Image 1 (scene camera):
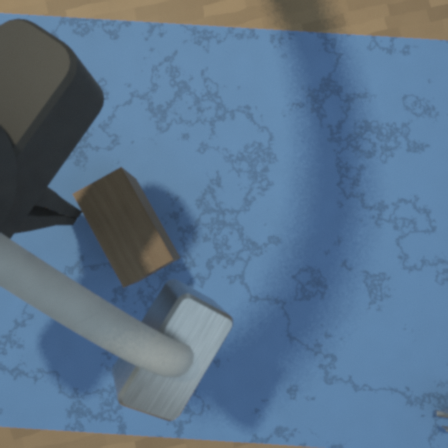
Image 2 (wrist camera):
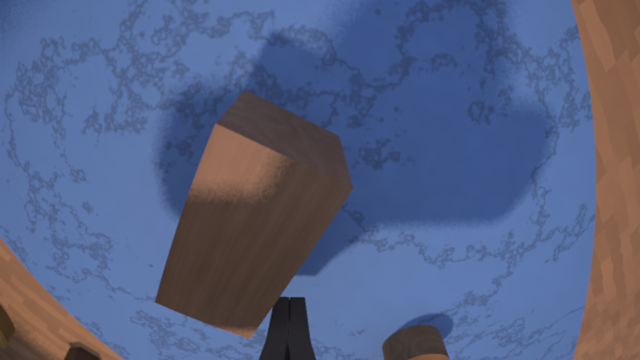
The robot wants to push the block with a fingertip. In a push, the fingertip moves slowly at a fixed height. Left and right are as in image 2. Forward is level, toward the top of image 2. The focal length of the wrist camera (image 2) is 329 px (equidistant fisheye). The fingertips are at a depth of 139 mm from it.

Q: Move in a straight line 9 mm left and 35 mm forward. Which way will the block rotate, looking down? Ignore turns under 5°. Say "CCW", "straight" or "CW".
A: CW

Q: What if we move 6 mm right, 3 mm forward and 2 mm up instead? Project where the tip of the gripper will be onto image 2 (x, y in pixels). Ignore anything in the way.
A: (304, 311)

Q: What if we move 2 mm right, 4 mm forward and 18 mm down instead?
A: (294, 278)

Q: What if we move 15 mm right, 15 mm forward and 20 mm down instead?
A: (323, 259)

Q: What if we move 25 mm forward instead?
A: (286, 272)
